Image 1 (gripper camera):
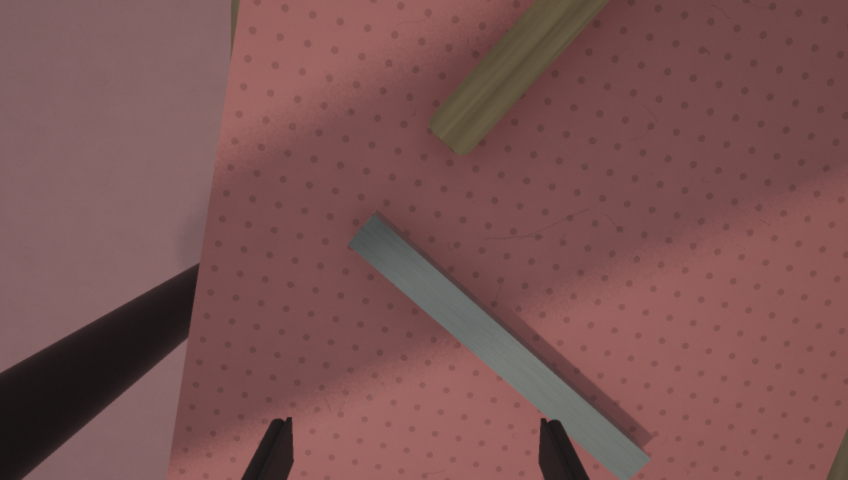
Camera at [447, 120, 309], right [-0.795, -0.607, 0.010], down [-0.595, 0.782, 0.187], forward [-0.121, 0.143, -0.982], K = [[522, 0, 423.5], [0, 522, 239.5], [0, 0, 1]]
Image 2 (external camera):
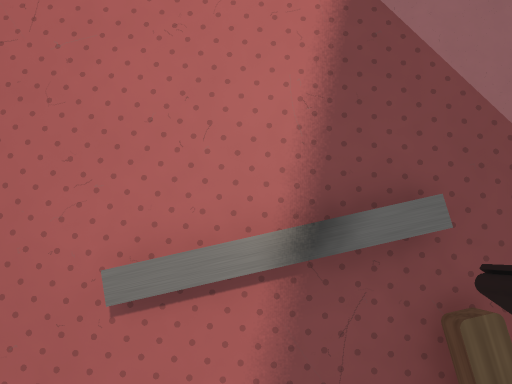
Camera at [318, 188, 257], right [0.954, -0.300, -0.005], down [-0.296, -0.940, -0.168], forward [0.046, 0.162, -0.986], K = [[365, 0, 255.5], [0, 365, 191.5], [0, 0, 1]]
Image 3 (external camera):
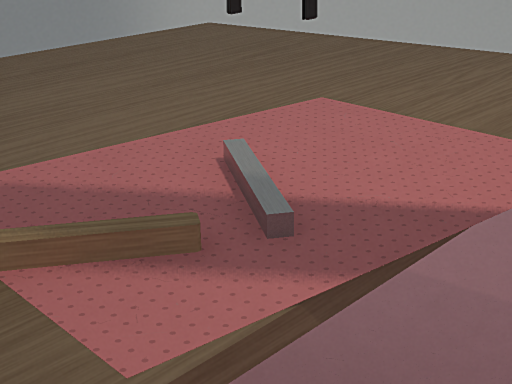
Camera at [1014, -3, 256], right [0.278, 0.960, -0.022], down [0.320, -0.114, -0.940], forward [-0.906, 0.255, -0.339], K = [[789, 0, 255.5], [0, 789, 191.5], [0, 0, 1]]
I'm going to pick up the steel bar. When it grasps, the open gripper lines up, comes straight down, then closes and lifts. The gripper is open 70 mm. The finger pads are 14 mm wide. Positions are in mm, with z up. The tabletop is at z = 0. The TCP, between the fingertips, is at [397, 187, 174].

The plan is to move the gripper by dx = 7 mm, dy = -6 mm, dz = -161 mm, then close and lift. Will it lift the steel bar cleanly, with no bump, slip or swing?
No.

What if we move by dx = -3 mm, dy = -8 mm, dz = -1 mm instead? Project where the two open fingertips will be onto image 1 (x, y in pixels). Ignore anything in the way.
[320, 422] and [565, 423]

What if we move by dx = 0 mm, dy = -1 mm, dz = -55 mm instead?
[327, 358] and [508, 359]
